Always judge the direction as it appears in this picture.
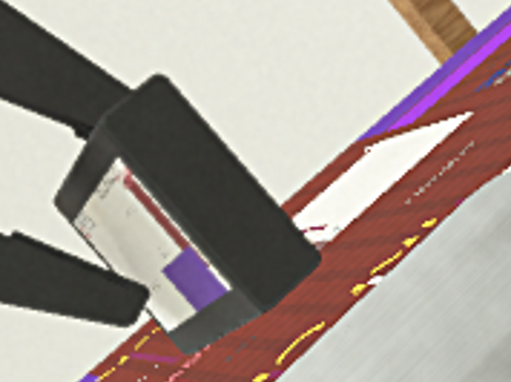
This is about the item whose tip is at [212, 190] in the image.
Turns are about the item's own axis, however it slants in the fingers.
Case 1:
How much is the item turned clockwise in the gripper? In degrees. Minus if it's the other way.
22
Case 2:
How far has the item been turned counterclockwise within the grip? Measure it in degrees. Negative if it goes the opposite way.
-22
